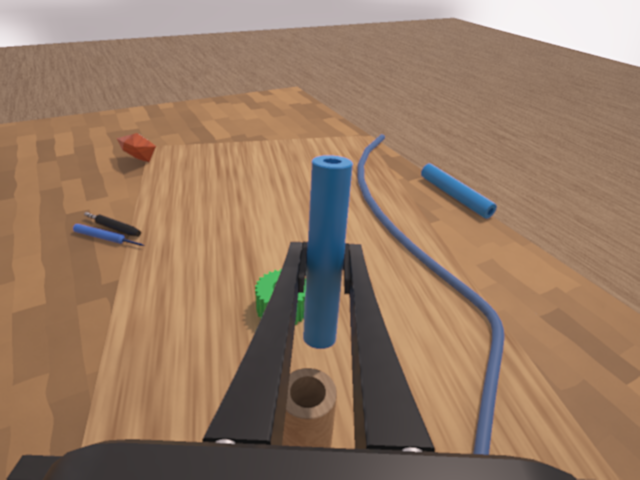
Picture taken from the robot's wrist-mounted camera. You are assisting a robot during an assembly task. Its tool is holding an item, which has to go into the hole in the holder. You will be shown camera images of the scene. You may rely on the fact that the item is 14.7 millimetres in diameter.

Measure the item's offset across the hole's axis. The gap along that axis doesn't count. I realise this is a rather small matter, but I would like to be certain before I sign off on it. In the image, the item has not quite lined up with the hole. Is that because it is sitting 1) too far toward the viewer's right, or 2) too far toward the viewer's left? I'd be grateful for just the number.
1

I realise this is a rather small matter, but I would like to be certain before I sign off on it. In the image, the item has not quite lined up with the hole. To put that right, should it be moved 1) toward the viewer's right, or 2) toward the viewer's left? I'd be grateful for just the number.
2

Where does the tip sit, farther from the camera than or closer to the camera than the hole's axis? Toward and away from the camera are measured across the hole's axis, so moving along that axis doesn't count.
Farther

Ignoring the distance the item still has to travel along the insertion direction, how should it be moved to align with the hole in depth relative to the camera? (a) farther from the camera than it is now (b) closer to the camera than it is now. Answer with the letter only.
b

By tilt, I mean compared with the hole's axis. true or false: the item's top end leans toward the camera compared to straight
false

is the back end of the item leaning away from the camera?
yes
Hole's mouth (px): (307,391)
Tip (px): (319,337)
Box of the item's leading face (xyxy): [302, 327, 336, 349]
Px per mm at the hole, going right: 2.4
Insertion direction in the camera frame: [-0.04, 0.80, 0.60]
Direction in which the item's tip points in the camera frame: [-0.06, 0.89, 0.46]
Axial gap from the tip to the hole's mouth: 10.4 mm
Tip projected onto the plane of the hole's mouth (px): (318,352)
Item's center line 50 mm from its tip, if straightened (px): (325,248)
